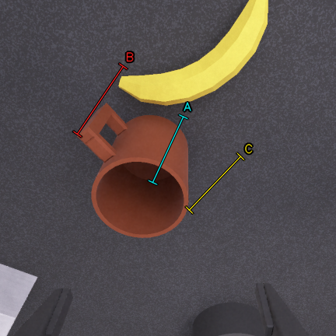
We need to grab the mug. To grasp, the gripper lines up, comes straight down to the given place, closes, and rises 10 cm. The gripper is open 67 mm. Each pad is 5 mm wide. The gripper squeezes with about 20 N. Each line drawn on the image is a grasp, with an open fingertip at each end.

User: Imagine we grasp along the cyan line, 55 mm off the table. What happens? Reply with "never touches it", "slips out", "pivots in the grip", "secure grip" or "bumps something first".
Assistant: secure grip
